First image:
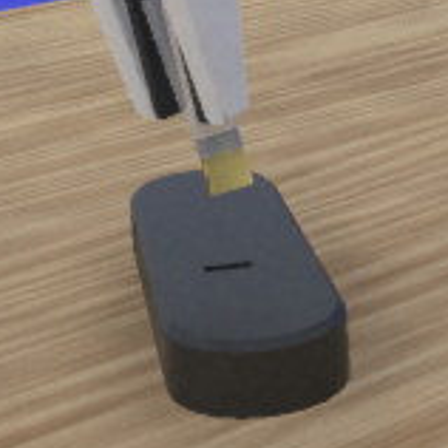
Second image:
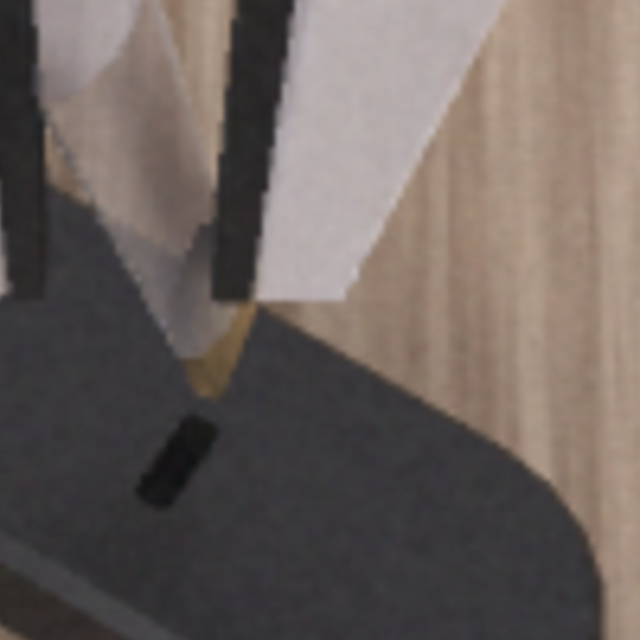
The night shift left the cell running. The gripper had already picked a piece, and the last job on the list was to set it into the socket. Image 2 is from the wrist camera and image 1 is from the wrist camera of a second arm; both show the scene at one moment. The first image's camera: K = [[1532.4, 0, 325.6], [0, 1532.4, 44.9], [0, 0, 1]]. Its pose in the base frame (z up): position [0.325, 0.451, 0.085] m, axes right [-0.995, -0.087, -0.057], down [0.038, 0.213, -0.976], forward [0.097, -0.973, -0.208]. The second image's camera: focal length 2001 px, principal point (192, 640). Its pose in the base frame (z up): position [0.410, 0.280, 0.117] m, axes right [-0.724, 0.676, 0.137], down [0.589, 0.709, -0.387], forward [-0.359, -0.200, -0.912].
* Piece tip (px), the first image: (233, 189)
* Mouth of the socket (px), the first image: (228, 266)
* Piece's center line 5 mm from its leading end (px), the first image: (222, 155)
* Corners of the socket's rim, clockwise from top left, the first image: (203, 266), (251, 260), (254, 266), (205, 272)
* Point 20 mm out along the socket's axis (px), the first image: (218, 130)
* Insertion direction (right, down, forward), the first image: [0.06, 0.98, 0.21]
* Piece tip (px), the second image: (226, 352)
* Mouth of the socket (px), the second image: (178, 460)
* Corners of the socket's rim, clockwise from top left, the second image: (190, 409), (223, 428), (165, 513), (131, 492)
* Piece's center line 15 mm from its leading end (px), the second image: (162, 199)
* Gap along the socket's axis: 11 mm
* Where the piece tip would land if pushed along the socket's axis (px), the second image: (198, 449)
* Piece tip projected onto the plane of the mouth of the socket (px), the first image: (238, 266)

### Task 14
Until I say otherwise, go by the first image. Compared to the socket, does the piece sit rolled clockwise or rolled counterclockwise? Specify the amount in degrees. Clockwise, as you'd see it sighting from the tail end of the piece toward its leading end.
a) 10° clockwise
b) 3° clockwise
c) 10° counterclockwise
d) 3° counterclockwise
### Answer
c

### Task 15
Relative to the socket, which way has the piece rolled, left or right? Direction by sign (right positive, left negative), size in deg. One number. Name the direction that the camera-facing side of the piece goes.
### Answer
+10

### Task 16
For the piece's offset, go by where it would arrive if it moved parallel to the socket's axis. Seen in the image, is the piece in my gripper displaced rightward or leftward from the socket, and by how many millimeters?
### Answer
Rightward, 1 mm

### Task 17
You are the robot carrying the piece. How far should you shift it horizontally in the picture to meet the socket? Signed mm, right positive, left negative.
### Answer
-1 mm

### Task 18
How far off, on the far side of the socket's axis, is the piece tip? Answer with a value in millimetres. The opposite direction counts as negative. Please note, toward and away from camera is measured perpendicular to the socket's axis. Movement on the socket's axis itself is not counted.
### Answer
0

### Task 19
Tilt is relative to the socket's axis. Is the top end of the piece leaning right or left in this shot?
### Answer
Left.

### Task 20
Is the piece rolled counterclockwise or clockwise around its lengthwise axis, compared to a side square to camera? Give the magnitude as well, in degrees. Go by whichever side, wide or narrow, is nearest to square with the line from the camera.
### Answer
Unclear from this view: somewhere between 10° clockwise and 21° counterclockwise. I'd look again from closer, or from another side.

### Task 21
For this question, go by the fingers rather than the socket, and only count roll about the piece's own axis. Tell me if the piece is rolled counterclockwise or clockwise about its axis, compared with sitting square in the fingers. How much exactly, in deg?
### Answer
20° clockwise

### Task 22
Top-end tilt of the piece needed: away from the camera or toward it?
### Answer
The top end needs tilting 17° toward the camera.

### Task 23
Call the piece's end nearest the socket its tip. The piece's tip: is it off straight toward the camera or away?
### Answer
Toward, by 17°.
